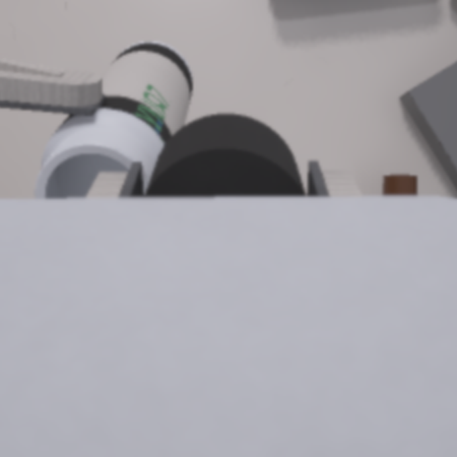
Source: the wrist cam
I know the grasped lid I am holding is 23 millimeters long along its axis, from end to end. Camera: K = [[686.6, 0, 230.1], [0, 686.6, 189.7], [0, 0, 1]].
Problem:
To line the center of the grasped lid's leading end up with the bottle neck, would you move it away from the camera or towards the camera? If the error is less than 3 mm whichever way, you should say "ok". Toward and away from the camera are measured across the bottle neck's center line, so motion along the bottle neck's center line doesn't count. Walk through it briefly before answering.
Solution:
Leading end at (226, 184), bottle neck at (93, 199)
Gap along the axis ≈ 3.9 mm
Pushed straight on, it lands at (226, 177)
Its miss has a component of 55.9 px towards the camera
Scale that way ≈ 4.77 px/mm
Offset = 55.9 / 4.77 = 11.7 mm
So: Away

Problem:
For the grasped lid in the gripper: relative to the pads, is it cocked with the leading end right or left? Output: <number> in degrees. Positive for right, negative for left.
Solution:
0

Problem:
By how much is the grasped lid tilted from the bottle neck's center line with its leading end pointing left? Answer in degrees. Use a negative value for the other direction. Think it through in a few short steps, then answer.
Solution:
Leading end at (226, 184)
10 mm back along its center line: (225, 203)
If it were straight, that would be at (225, 205)
The difference has a component of 0.5 px left
At about 5.73 px/mm, that's 0.5 / 5.73 = 0.1 mm
Its back end leans asin(0.1 / 10) = 1° that way, so its leading end points right
So: -1

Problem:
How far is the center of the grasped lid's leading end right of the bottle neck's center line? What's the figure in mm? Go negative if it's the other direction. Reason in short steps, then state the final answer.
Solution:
Leading end at (226, 184), bottle neck at (93, 199)
Gap along the axis ≈ 3.9 mm
Pushed straight on, it lands at (226, 177)
Its miss has a component of 122.1 px right
Scale that way ≈ 5.18 px/mm
Offset = 122.1 / 5.18 = 23.6 mm
So: 23.6

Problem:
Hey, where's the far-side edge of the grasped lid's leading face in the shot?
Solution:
(206, 248)

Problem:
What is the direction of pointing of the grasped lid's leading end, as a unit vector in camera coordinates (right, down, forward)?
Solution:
[0.00, -0.34, 0.94]

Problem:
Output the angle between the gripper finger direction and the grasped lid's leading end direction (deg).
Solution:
3°
